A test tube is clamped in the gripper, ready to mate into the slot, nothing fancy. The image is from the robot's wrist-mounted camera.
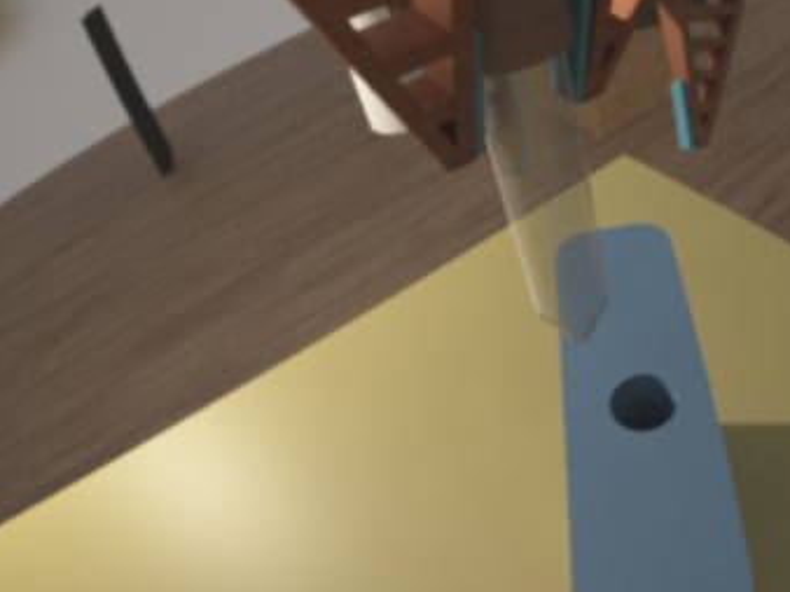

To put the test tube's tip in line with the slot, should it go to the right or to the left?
right
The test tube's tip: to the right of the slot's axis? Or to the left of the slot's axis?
left
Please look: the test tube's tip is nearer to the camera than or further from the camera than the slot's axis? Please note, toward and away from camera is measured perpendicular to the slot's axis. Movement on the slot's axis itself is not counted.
further
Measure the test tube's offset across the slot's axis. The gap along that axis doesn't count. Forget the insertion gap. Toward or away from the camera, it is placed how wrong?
Too far away from the camera
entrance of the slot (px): (643, 402)
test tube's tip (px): (580, 337)
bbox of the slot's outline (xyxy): [609, 374, 677, 431]
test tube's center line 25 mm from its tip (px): (562, 256)
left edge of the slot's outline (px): (609, 408)
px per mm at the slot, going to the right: 4.4
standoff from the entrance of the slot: 16.6 mm
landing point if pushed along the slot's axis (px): (590, 380)
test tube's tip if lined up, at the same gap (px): (638, 360)
